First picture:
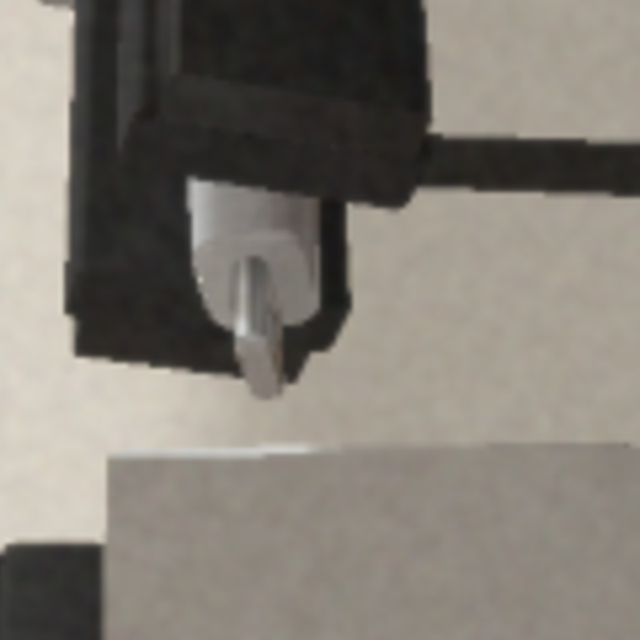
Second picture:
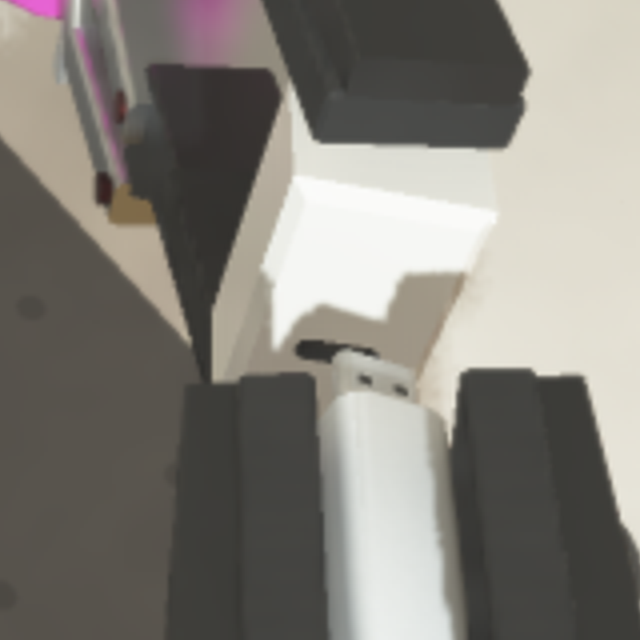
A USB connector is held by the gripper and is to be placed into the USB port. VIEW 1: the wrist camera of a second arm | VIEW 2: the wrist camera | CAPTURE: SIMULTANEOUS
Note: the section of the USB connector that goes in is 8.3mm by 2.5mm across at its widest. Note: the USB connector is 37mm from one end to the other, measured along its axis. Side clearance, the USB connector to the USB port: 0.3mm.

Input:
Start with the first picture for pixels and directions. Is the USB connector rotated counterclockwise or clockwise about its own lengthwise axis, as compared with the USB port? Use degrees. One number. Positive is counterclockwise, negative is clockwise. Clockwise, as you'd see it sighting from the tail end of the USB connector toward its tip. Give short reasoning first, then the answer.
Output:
Across its tip, its midline runs from (241, 371) to (277, 367)
Matched to the USB port, that would run from (241, 369) to (277, 369)
So it's rolled about 11° clockwise
Answer: -11
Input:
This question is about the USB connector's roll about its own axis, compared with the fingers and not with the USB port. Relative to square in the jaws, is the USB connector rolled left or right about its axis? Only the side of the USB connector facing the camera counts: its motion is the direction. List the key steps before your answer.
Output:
Across its tip, its midline runs from (241, 371) to (277, 367)
Square in the fingers, that would run from (242, 367) to (277, 371)
So it's rolled about 25° left
Answer: left
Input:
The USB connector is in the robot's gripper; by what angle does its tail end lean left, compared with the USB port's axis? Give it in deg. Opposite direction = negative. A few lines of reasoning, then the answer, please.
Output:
Tip at (259, 369)
10 mm back along its center line: (256, 253)
If it were straight, that would be at (256, 253)
The difference has a component of 0.0 px right
At about 13.98 px/mm, that's 0.0 / 13.98 = 0.0 mm
Its tail end leans asin(0.0 / 10) = 0° that way
Answer: 0
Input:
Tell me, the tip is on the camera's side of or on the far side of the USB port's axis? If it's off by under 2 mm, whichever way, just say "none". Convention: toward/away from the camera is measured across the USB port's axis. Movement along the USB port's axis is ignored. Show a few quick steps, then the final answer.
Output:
The first picture: tip at (259, 369), USB port at (429, 511)
The second picture: tip at (374, 366), USB port at (336, 353)
Let g be the gap along the axis, d the offset away from the first picture's camera, and s the offset to the right in the first picture
s ≈ -11.0 mm
In the first picture it looks 10.6 mm out along the axis: 0.87 g - 0.5 d - 0.02 s = 10.6
In the second picture it looks 3.4 mm across the axis (right is positive): 0.92 d - 0.38 s = 3.4
Solving: g = 11.4 mm, d = -0.8 mm
Answer: none
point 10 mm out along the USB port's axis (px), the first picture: (420, 385)
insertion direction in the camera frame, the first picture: [0.01, 0.86, -0.51]
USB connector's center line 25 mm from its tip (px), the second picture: (392, 591)
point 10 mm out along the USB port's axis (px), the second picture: (341, 429)
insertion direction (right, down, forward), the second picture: [-0.02, -0.74, 0.68]
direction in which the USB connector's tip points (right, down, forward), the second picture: [-0.02, -0.74, 0.68]
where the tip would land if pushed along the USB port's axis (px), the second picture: (366, 278)
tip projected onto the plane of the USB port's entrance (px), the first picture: (263, 512)
